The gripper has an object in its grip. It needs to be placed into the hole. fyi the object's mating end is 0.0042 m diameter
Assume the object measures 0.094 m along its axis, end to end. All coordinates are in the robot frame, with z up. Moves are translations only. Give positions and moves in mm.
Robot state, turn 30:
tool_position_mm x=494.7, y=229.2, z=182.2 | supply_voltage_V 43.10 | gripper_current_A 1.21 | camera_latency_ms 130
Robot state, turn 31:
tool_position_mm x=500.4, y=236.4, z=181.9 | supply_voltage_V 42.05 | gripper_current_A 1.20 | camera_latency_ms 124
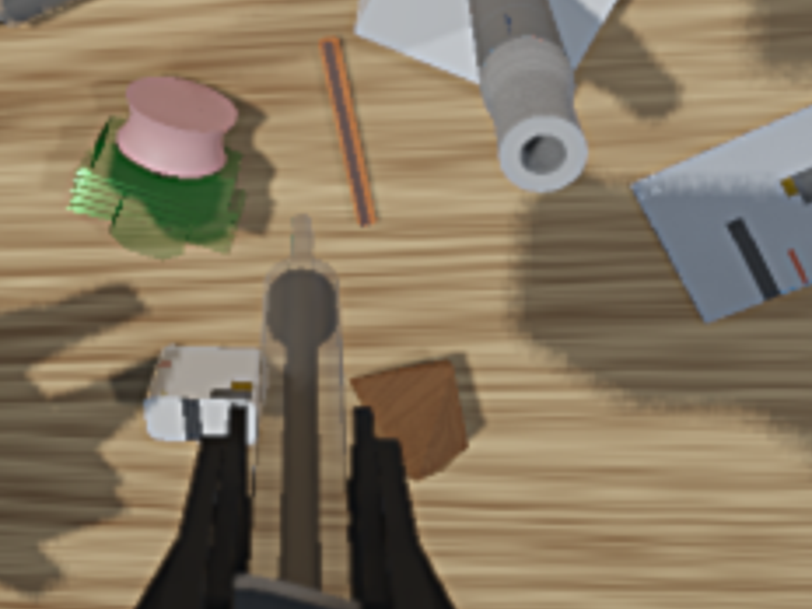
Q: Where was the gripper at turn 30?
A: x=494.7, y=229.2, z=182.2
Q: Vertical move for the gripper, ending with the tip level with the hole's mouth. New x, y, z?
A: x=500.4, y=236.4, z=171.6
